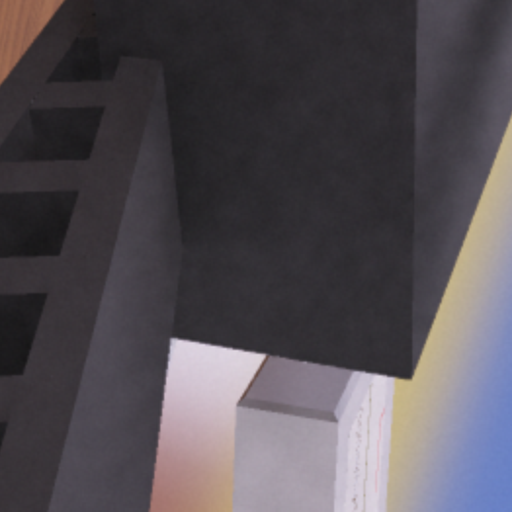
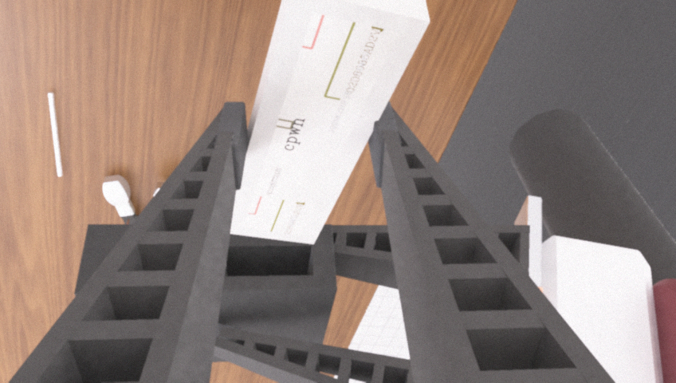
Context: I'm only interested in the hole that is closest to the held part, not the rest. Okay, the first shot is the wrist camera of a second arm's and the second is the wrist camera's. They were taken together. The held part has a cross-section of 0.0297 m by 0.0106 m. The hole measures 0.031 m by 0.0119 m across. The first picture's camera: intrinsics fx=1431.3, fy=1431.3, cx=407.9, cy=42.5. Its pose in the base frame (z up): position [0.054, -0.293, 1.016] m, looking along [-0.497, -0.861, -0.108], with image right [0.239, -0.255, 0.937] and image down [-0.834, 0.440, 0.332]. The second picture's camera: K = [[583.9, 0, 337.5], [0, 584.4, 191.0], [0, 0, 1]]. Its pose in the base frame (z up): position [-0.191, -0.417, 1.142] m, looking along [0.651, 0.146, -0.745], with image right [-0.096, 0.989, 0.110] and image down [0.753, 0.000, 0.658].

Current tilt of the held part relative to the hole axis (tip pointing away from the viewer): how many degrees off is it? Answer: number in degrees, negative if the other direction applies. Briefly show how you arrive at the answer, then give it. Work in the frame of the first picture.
Tip at (325, 337)
10 mm back along its center line: (321, 418)
If it were straight, that would be at (326, 408)
The difference has a component of 10.5 px toward the viewer
At about 6.15 px/mm, that's 10.5 / 6.15 = 1.7 mm
Its back end leans asin(1.7 / 10) = 10° that way, so its tip points away from the viewer
=> 10
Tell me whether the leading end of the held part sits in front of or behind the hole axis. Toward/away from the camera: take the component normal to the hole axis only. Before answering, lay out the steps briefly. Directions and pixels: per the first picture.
The first picture: tip at (325, 337), hole at (360, 218)
The second picture: tip at (269, 226), hole at (269, 260)
Let g be the gap along the axis, d the offset away from the first picture's camera, and s the offset to the right in the first picture
s ≈ -4.0 mm
In the first picture it looks 12.9 mm out along the axis: 0.83 g - 0.56 d - 0.01 s = 12.9
In the second picture it looks -0.3 mm across the axis (right is positive): -0.97 d - 0.25 s = -0.3
Solving: g = 16.4 mm, d = 1.3 mm
=> behind
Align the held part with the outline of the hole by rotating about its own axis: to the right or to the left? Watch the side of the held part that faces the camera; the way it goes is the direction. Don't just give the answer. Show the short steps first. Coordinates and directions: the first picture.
Across its tip, its midline runs from (284, 331) to (366, 344)
Matched to the hole, that would run from (284, 330) to (365, 345)
So it's rolled about 2° to the right
=> left
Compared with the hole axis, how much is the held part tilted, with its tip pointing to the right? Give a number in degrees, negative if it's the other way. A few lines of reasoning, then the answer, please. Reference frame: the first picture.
Tip at (325, 337)
10 mm back along its center line: (321, 418)
If it were straight, that would be at (326, 408)
The difference has a component of 5.4 px to the left
At about 8.97 px/mm, that's 5.4 / 8.97 = 0.6 mm
Its back end leans asin(0.6 / 10) = 3° that way, so its tip points to the right
=> 3
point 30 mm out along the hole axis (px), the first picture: (362, 440)
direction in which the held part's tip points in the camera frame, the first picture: [0.06, -0.95, -0.30]
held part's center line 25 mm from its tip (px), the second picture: (287, 182)
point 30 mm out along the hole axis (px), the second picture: (271, 214)
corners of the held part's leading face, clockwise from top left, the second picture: (228, 208), (310, 220), (311, 243), (226, 232)
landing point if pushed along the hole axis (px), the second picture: (268, 250)
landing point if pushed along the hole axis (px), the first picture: (322, 212)
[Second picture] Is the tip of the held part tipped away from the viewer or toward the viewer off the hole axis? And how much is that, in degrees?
1° toward
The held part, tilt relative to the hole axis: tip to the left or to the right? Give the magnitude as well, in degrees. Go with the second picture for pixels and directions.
10° left
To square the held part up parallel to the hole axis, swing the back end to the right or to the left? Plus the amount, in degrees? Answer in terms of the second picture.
10° left
